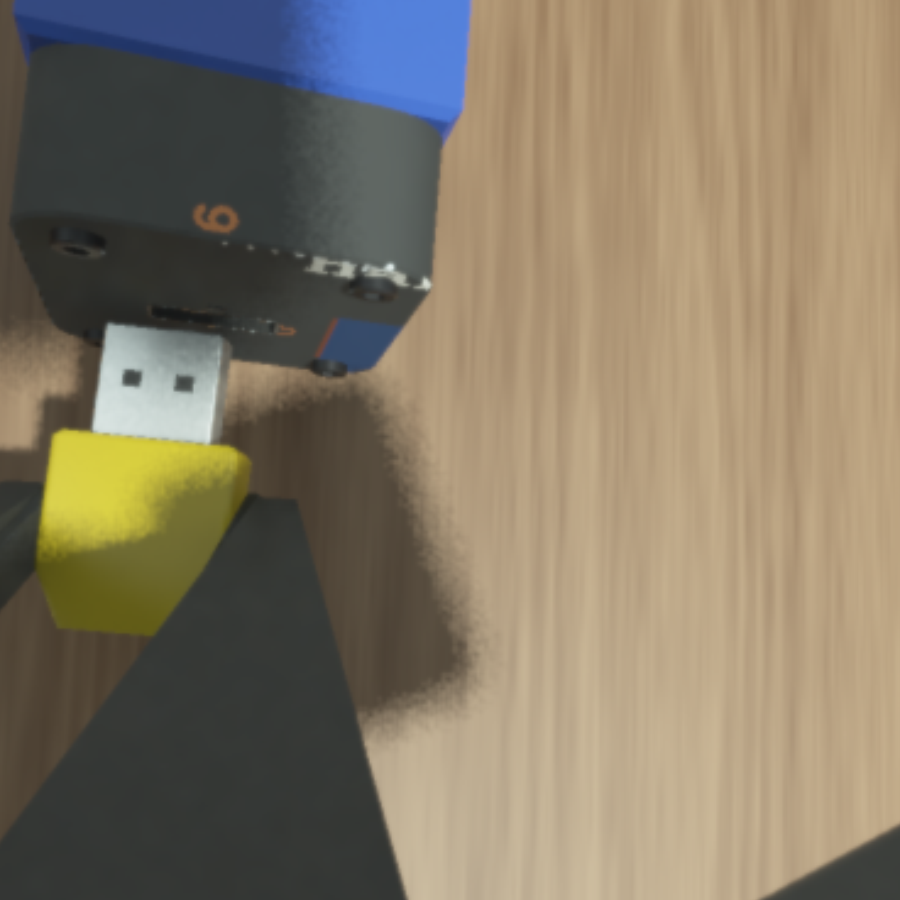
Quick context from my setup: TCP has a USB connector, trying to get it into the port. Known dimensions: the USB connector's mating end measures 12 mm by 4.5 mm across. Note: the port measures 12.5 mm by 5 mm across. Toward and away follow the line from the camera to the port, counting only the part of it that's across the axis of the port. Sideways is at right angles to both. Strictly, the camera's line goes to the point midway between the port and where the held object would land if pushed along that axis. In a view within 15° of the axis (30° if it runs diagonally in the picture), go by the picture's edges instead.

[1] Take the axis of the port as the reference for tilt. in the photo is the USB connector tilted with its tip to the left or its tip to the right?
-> right
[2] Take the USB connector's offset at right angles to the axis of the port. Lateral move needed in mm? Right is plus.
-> 4 mm
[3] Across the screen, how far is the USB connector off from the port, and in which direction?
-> 4 mm to the left
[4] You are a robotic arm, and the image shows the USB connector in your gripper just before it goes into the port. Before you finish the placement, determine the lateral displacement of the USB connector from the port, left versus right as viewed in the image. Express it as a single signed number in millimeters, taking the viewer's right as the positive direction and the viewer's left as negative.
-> -4 mm
